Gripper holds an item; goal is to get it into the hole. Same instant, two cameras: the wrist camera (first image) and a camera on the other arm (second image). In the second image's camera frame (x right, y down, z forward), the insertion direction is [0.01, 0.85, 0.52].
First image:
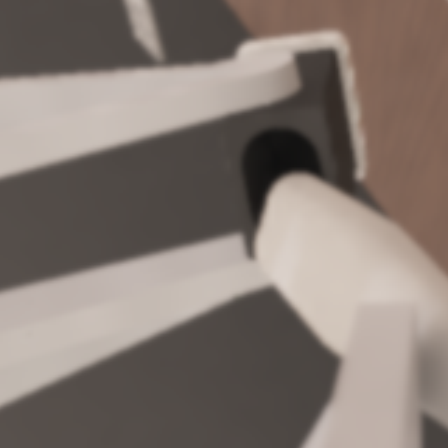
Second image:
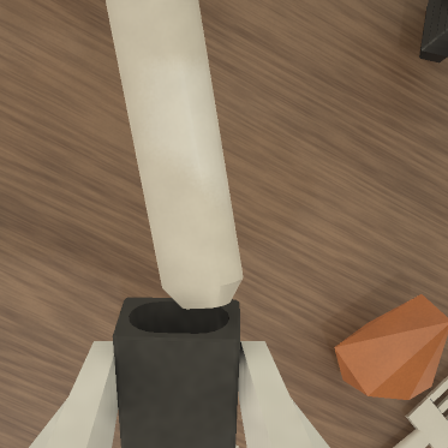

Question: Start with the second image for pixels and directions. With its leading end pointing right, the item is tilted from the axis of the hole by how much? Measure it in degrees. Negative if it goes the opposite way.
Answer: 10
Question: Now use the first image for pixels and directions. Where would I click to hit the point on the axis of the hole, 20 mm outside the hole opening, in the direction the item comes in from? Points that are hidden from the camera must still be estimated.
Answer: (273, 235)
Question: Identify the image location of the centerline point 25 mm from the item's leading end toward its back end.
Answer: (316, 246)
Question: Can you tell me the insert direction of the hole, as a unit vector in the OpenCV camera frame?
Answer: [-0.04, -0.40, 0.92]
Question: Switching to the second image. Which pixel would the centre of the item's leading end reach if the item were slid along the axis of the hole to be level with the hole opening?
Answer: (205, 317)
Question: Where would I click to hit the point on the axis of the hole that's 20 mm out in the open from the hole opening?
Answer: (177, 209)
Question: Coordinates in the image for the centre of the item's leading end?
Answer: (206, 304)
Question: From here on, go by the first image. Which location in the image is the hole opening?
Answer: (285, 186)
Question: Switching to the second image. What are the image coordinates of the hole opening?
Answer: (178, 316)
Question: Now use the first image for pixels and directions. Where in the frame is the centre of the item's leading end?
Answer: (289, 223)
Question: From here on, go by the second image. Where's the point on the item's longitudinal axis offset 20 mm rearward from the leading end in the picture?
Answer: (185, 189)
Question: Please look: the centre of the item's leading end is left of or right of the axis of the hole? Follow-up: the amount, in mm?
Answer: 4.8 mm right
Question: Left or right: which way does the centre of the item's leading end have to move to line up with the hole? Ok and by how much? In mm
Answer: 4.8 mm left
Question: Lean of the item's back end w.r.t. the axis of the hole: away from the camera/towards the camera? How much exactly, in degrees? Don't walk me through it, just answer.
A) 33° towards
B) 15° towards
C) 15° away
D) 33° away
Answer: C
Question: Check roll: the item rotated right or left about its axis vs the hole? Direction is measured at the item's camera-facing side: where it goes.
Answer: Left
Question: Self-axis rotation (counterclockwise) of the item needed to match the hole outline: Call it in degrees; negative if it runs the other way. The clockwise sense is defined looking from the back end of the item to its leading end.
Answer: 27
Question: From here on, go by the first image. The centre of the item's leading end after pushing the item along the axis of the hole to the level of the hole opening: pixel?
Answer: (290, 217)
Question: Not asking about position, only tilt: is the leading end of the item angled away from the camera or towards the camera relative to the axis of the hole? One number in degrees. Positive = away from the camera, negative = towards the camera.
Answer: 16
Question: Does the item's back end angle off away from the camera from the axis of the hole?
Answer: No
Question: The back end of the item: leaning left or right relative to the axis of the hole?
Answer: Right
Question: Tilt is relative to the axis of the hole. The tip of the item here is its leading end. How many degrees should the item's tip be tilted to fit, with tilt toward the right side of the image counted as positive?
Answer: 9°
